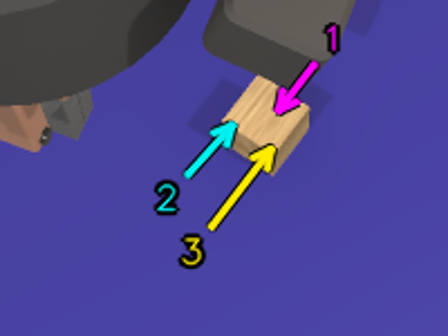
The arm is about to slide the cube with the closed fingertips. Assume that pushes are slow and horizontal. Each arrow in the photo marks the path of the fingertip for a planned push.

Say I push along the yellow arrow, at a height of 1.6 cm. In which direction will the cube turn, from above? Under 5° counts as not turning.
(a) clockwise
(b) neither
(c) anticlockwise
c

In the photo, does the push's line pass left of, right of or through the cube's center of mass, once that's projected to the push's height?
Right of it

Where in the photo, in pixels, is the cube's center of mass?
(266, 125)

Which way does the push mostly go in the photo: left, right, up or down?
up

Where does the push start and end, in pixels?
From (211, 226) to (271, 149)
